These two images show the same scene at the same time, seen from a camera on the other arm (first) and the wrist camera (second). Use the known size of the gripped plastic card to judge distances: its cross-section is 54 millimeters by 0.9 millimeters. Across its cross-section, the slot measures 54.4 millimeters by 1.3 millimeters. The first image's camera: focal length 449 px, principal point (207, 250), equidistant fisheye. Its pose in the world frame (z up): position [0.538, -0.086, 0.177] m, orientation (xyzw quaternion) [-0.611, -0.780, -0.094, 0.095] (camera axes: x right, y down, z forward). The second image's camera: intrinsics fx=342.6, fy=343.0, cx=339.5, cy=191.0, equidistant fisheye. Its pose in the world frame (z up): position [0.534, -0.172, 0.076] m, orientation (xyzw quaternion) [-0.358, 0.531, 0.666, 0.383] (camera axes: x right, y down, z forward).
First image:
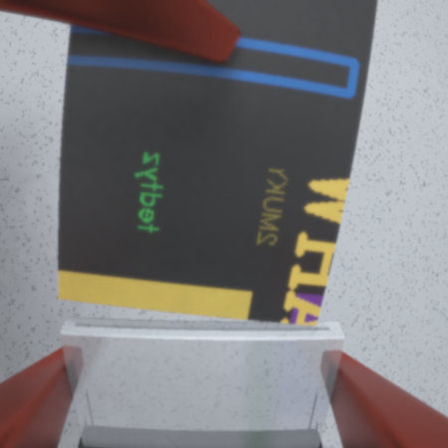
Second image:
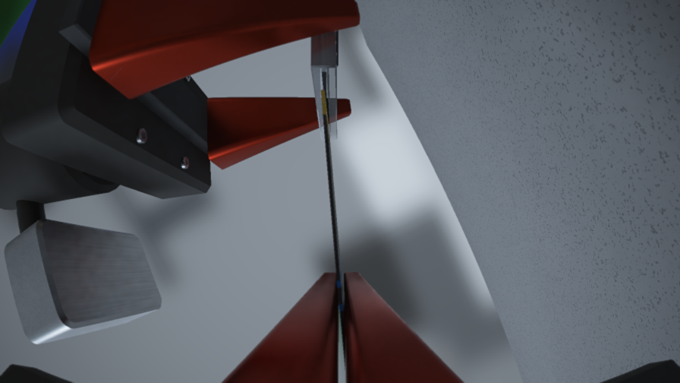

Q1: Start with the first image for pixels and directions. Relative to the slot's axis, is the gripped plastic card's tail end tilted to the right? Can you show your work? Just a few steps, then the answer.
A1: Tip at (188, 313)
30 mm back along its center line: (205, 167)
If it were straight, that would be at (188, 168)
The difference has a component of 17.5 px to the right
At about 5.59 px/mm, that's 17.5 / 5.59 = 3.1 mm
Its tail end leans asin(3.1 / 30) = 6° that way, so its tip points to the left
Answer: Yes
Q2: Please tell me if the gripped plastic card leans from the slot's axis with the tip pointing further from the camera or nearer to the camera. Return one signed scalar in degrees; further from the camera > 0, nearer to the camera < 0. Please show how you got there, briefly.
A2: Tip at (188, 313)
30 mm back along its center line: (205, 167)
If it were straight, that would be at (188, 168)
The difference has a component of 2.1 px further from the camera
At about 1.29 px/mm, that's 2.1 / 1.29 = 1.6 mm
Its tail end leans asin(1.6 / 30) = 3° that way, so its tip points nearer to the camera
Answer: -3
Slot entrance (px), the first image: (202, 328)
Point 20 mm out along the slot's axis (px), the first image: (203, 239)
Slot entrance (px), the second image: (327, 112)
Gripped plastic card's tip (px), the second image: (326, 119)
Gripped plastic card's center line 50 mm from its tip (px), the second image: (339, 275)
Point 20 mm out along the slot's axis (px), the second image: (328, 170)
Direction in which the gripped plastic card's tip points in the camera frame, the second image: [-0.09, -0.99, 0.07]
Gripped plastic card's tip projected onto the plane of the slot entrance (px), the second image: (326, 108)
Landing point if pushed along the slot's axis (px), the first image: (188, 329)
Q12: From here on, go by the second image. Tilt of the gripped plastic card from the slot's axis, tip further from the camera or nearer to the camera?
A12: Nearer
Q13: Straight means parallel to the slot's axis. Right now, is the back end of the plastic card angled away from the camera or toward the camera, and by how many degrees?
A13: Away from the camera, 6 degrees
